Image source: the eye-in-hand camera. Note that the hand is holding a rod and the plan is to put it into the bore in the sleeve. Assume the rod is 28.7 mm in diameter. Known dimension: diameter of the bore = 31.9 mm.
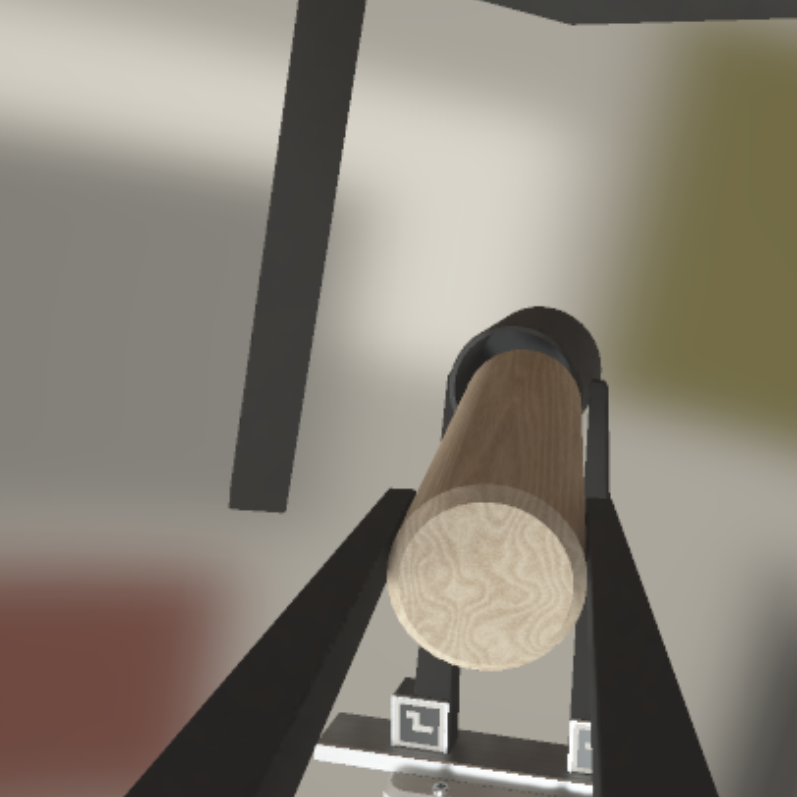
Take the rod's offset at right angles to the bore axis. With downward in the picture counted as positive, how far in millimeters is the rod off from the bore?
+1.1 mm
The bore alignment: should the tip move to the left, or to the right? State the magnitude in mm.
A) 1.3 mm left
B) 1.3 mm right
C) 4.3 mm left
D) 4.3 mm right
C
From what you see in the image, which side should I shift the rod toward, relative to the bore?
The left
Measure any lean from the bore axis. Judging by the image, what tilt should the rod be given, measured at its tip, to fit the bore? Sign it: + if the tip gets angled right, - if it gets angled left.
9.7°
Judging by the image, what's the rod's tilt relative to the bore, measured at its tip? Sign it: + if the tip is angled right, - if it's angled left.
-9.7°
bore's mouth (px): [514, 392]
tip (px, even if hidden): [523, 405]
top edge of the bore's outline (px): [513, 330]
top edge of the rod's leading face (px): [522, 356]
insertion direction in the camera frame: [0.17, -0.22, 0.96]
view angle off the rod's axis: 14.1°
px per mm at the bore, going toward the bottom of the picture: 3.8
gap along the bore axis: 9.1 mm
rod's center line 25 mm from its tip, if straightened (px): [498, 431]
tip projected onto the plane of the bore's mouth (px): [531, 397]
